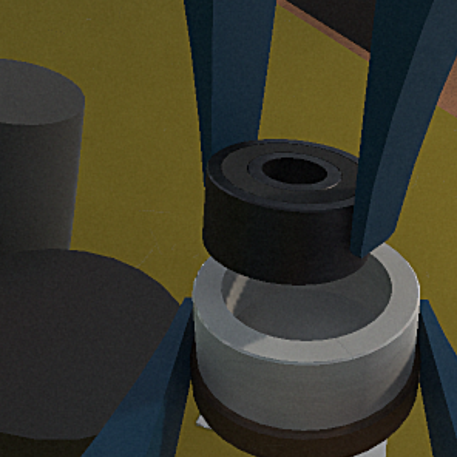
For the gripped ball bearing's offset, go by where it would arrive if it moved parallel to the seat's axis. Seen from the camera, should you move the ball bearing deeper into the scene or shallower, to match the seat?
Shallower

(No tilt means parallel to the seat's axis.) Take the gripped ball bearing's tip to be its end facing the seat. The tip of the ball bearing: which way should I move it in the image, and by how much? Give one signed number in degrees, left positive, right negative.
-6°

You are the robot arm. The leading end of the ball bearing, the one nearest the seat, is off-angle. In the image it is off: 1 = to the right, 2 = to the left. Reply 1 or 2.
2

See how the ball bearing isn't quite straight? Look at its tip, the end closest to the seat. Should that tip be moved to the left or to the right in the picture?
Right

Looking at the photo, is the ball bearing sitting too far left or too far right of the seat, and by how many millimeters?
Too far left, 4.1 mm

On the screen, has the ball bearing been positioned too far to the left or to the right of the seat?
It has been positioned too far to the left.

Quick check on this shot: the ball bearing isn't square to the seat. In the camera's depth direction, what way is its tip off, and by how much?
Toward the camera, 4°

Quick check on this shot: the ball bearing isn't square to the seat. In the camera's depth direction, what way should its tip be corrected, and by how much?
Away from the camera, 4°
